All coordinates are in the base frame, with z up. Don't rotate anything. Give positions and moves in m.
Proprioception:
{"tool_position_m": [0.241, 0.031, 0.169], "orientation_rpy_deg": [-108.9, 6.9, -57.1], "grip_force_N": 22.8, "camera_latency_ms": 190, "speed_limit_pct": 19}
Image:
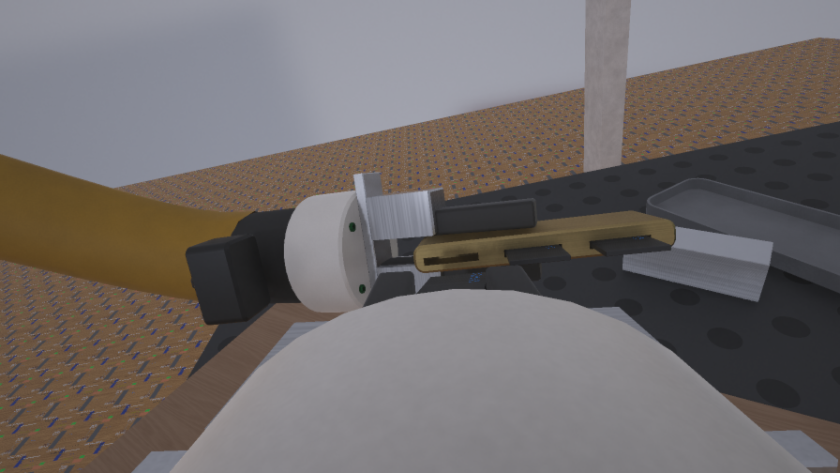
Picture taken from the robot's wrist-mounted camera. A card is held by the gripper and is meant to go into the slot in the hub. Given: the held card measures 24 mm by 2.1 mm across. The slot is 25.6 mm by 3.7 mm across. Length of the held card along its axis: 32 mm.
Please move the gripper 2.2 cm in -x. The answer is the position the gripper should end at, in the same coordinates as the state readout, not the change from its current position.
[0.219, 0.031, 0.169]
